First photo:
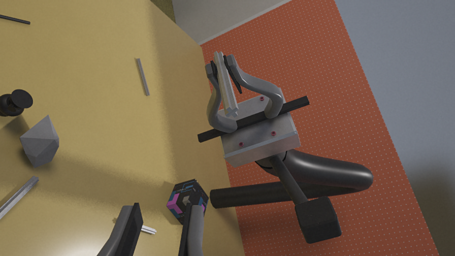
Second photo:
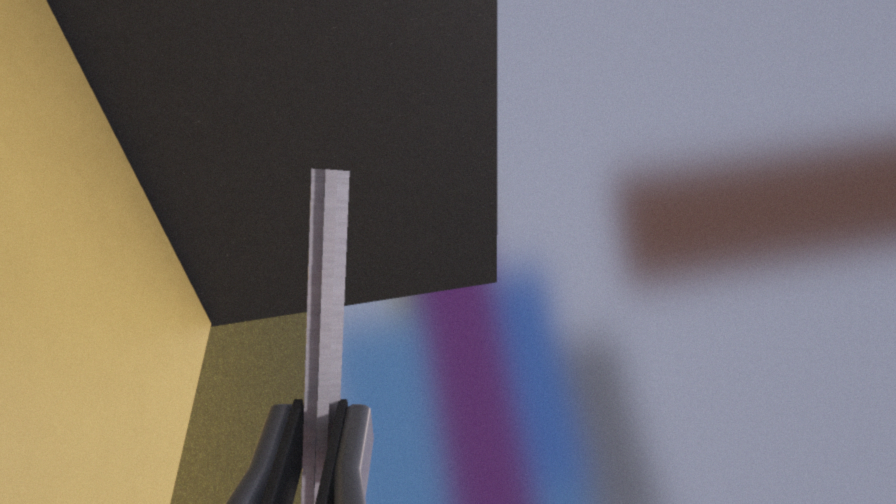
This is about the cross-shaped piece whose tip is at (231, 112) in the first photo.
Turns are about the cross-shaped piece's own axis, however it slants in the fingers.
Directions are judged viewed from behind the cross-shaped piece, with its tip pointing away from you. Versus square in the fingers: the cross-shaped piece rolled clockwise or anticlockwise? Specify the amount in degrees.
16° clockwise
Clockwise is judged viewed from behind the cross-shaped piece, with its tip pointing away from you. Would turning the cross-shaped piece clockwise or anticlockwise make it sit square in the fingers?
anticlockwise
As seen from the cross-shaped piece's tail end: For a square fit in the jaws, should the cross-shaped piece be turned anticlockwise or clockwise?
anticlockwise
